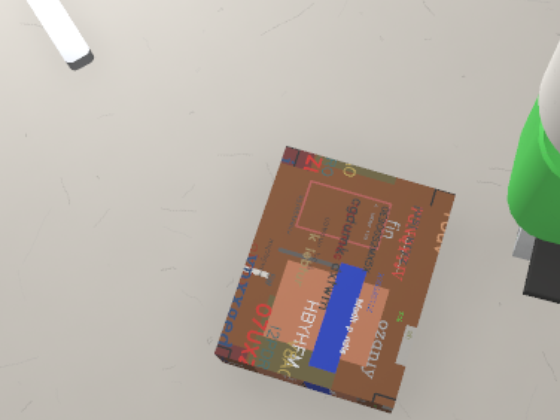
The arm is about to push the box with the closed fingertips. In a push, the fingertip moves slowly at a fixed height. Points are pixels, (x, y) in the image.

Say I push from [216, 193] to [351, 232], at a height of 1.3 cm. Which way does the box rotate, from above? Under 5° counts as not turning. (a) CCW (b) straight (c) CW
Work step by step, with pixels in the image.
In the image, it goes mostly right.
The center of mass is at [338, 279].
The push's line passes above the center of mass.
Pushing right, above the center of mass, turns it clockwise.
Answer: c
